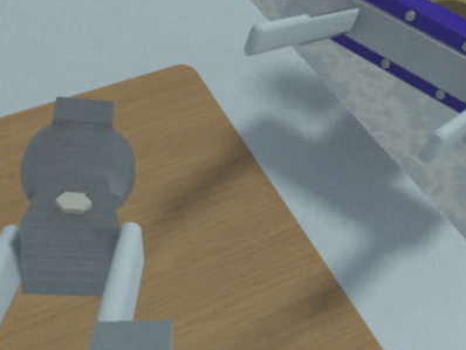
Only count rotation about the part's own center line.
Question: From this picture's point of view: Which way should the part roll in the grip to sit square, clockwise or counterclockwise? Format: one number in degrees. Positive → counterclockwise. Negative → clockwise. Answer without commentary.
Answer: 10
